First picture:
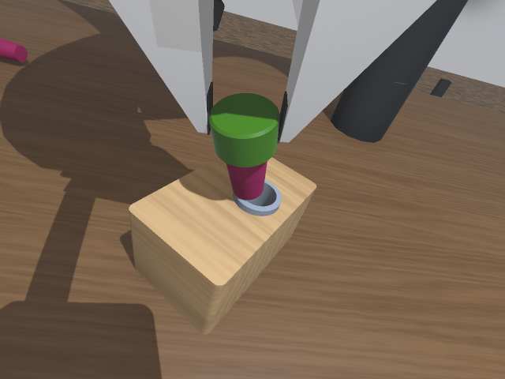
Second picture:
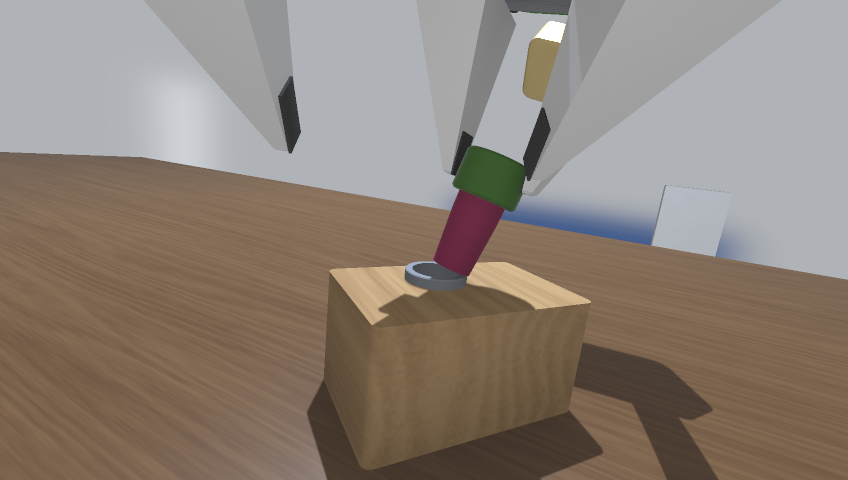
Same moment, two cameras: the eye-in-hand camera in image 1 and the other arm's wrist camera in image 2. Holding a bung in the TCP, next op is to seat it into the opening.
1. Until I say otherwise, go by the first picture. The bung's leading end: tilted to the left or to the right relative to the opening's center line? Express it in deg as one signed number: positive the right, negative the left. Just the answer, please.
+11

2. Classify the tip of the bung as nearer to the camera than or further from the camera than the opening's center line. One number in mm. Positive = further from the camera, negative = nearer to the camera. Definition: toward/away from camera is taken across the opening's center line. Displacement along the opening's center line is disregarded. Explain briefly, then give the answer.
The first picture: leading end at (248, 187), opening at (258, 192)
The second picture: leading end at (451, 266), opening at (436, 270)
Let g be the gap along the axis, d the offset away from the first picture's camera, and s the offset to the right in the first picture
s ≈ -5.9 mm
In the first picture it looks 0.9 mm out along the axis: 0.76 g + 0.65 d + 0.02 s = 0.9
In the second picture it looks 1.9 mm out along the axis: 0.96 g - 0.23 d + 0.16 s = 1.9
Solving: g = 2.6 mm, d = -1.5 mm
=> -1.5

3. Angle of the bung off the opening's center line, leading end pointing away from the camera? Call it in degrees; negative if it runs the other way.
+14

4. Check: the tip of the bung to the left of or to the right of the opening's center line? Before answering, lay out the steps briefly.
Leading end at (248, 187), opening at (258, 192)
Gap along the axis ≈ 2.6 mm
Pushed straight in, it lands at (247, 191)
Its miss has a component of 11.3 px to the left
Scale that way ≈ 1.92 px/mm
Offset = 11.3 / 1.92 = 5.9 mm
=> left
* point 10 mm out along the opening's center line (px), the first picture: (263, 178)
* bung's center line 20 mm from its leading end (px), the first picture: (246, 160)
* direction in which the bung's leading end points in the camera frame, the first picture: [0.02, 0.60, 0.80]
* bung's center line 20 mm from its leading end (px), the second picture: (472, 221)
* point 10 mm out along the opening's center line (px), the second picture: (439, 246)
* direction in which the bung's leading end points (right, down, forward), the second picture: [-0.40, 0.91, 0.13]
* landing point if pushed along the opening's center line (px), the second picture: (450, 273)
